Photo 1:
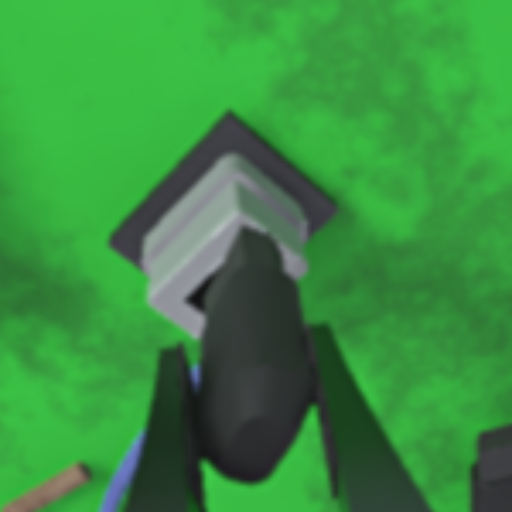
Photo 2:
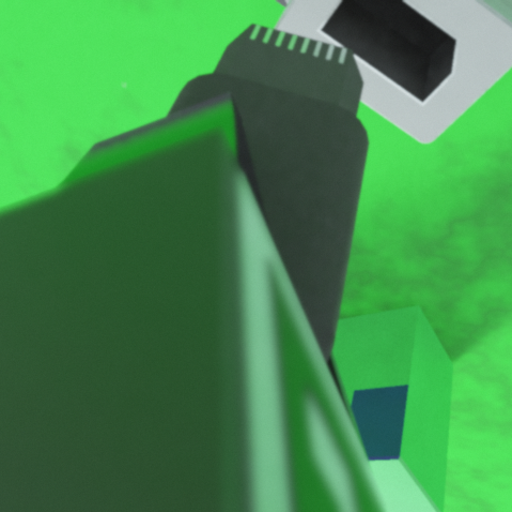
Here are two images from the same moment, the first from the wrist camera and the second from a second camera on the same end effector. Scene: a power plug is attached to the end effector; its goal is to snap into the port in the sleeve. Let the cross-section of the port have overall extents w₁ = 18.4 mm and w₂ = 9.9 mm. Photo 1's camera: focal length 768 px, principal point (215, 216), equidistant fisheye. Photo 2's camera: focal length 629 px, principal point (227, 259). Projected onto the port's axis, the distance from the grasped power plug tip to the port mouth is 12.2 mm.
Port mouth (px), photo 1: (227, 285)
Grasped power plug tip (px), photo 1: (245, 269)
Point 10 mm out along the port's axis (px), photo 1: (229, 311)
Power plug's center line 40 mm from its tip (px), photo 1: (254, 414)
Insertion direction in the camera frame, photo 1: [-0.03, -0.45, 0.89]
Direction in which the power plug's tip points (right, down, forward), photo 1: [0.00, -0.48, 0.88]
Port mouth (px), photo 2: (394, 40)
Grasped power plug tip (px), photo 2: (293, 69)
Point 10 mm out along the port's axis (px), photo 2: (385, 75)
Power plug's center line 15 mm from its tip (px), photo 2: (269, 136)
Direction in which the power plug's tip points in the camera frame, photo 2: [0.25, -0.71, 0.66]
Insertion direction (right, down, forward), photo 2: [0.29, -0.68, 0.67]
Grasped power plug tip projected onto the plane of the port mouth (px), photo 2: (312, 28)
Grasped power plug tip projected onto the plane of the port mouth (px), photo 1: (242, 239)

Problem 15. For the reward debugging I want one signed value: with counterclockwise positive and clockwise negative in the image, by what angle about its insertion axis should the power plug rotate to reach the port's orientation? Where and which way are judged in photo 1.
-20°

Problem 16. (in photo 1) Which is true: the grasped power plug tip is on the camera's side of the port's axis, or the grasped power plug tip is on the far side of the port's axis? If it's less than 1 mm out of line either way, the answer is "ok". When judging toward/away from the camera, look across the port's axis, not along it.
Camera's side

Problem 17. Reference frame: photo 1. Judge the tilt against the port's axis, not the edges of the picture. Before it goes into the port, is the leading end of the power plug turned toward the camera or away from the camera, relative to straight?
toward

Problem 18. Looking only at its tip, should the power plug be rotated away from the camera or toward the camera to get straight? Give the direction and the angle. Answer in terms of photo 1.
Away from the camera, 2°

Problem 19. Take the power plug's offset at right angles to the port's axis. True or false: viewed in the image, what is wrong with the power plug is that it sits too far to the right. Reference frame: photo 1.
True

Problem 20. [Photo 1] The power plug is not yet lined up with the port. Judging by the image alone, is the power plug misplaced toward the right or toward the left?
Toward the right

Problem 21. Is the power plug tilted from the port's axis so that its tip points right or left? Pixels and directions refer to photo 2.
Left

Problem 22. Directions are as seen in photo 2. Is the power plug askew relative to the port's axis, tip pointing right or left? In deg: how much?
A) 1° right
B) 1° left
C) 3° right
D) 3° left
D
